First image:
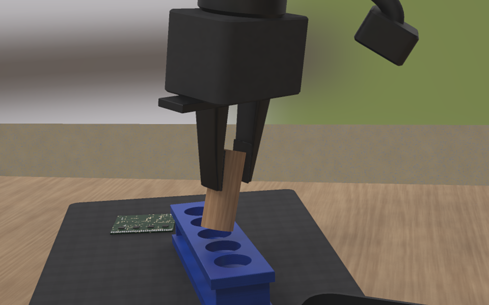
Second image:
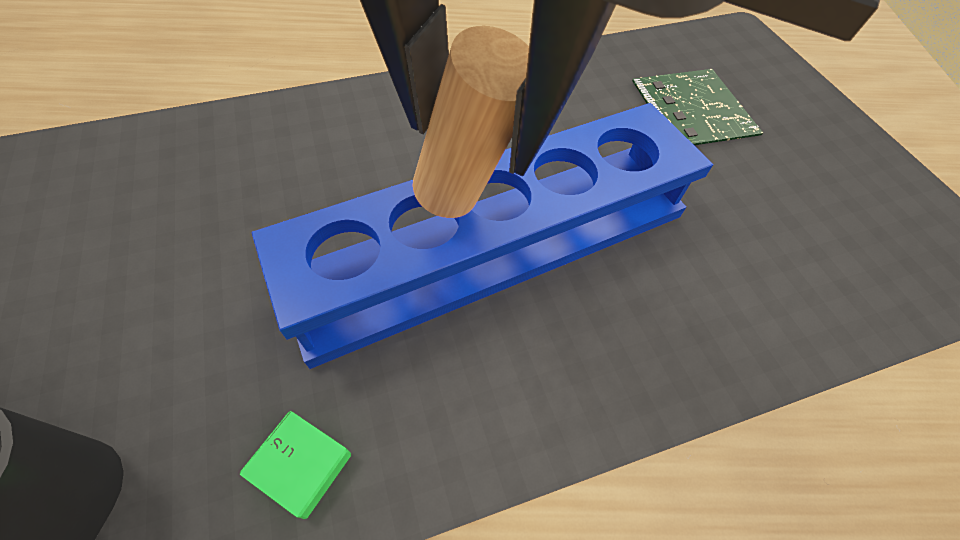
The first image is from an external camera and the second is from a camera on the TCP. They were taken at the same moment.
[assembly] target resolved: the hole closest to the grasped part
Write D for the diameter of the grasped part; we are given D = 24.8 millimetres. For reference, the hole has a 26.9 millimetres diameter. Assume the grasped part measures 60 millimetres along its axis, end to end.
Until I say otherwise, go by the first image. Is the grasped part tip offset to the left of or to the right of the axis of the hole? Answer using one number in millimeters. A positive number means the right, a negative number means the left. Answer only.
-4.0

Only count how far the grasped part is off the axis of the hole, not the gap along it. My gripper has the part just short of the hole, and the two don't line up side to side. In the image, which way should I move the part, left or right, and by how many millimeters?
Right, 4.0 mm
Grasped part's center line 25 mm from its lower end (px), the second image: x=463, y=146
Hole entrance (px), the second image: x=424, y=220
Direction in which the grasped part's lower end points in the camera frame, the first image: [-0.16, 0.99, 0.00]

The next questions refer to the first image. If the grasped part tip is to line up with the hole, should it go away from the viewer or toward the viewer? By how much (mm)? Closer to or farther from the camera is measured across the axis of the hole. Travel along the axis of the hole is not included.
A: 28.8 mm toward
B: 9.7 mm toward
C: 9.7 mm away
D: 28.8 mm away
B

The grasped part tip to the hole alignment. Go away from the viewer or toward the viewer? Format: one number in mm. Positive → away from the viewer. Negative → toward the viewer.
-9.7
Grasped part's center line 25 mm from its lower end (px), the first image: x=222, y=195

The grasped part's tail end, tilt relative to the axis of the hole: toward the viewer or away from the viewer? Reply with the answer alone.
Away

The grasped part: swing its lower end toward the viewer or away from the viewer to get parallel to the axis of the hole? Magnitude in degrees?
12° away
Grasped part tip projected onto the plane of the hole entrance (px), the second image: x=446, y=208
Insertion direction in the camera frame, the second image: [-0.03, 0.53, 0.85]
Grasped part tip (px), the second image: x=445, y=188

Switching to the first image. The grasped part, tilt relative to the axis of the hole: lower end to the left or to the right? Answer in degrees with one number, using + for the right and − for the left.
-12

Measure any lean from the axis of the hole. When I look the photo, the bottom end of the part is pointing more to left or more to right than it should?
left
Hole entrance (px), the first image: x=223, y=246
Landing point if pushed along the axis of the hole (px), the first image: x=217, y=242
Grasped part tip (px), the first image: x=217, y=228
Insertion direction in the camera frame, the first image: [0.04, 0.98, 0.22]
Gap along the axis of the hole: 11.2 mm
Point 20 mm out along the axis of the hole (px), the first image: x=222, y=220
